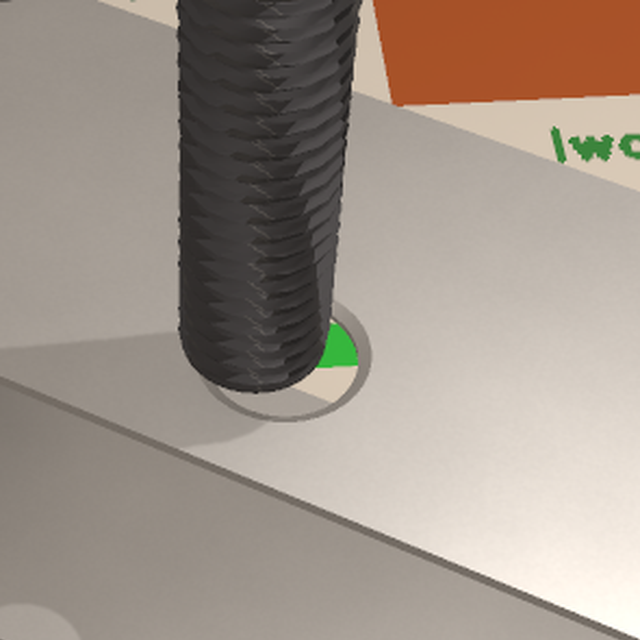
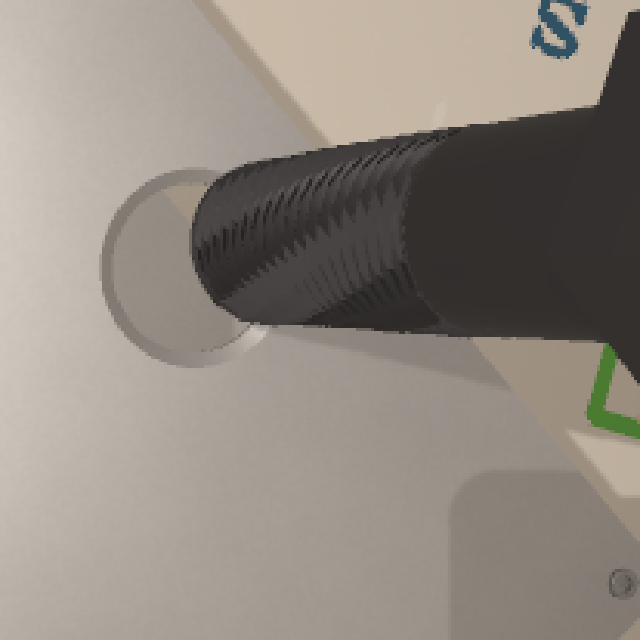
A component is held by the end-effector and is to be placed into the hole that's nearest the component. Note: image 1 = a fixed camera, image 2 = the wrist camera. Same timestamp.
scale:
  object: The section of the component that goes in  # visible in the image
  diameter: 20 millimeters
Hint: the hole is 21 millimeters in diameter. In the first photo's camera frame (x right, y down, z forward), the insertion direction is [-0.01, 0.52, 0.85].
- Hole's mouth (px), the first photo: (283, 352)
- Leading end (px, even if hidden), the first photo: (253, 338)
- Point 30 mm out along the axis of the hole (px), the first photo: (292, 190)
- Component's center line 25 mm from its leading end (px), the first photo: (260, 201)
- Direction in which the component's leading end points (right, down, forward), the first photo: [-0.02, 0.51, 0.86]
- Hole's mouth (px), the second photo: (196, 268)
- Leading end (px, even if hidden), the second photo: (264, 242)
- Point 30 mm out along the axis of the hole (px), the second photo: (281, 270)
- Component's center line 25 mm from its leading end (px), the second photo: (343, 238)
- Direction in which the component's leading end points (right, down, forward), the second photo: [-0.34, -0.05, 0.94]
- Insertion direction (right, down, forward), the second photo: [-0.34, -0.06, 0.94]
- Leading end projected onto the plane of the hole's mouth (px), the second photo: (241, 242)
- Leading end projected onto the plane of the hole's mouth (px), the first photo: (252, 380)
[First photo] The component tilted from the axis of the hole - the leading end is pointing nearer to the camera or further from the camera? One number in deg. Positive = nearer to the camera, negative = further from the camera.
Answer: -0.7
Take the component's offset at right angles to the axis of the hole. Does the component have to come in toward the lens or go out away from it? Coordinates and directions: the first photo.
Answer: out
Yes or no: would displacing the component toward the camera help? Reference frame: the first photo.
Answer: No
